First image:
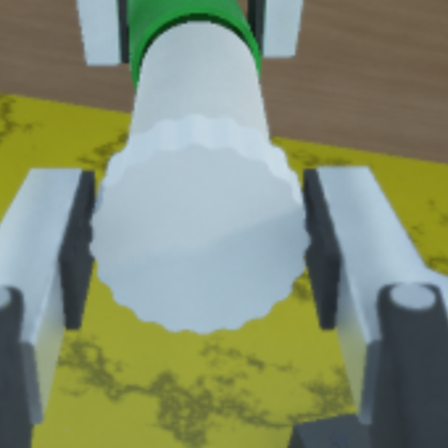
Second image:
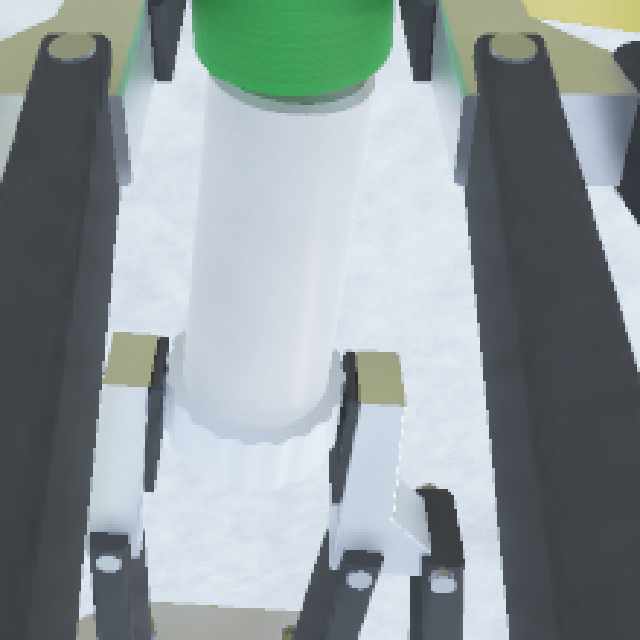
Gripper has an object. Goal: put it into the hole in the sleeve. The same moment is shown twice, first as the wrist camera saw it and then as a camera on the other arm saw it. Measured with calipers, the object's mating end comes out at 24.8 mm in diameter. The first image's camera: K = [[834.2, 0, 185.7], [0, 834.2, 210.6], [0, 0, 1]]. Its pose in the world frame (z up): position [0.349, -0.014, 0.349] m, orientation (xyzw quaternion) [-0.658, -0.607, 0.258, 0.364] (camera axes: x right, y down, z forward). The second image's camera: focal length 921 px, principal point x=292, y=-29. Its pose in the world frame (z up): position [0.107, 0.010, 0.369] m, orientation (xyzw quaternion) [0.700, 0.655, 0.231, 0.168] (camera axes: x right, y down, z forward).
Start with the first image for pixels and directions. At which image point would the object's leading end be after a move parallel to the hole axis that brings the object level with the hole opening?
x=196, y=69
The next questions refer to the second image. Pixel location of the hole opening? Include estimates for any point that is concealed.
x=292, y=38
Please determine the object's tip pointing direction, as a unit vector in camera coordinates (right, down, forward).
[0.11, -0.91, -0.39]
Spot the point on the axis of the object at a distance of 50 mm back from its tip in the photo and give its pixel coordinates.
x=261, y=324
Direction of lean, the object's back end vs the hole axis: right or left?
Left
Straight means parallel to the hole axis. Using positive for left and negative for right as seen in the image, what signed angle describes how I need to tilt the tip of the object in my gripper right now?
6°
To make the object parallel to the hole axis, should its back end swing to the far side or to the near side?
Far side
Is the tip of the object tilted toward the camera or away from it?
away
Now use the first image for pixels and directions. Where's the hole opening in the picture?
x=196, y=69
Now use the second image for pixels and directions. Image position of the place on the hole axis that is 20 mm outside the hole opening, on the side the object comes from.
x=292, y=150
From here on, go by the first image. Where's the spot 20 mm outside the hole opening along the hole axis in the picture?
x=207, y=108
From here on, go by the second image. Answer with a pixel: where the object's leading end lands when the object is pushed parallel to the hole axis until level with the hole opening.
x=292, y=38
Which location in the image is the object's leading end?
x=292, y=63
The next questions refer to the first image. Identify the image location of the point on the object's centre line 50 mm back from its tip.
x=199, y=181
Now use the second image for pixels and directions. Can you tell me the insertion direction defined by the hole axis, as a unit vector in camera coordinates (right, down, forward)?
[0.00, -0.89, -0.46]
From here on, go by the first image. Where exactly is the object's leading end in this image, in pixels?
x=198, y=77
